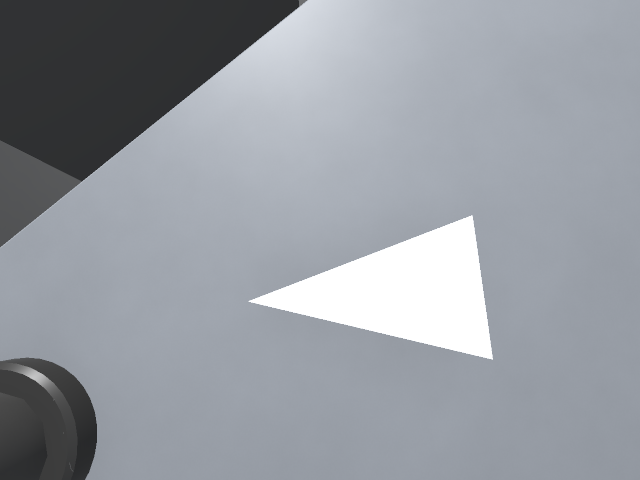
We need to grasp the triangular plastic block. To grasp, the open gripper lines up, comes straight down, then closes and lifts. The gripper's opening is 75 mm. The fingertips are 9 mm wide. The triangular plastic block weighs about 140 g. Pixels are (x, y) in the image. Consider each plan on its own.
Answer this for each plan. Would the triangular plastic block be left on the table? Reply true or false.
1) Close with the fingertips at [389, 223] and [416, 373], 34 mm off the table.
false
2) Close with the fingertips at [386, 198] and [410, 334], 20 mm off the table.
true
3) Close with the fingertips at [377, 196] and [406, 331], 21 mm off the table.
true
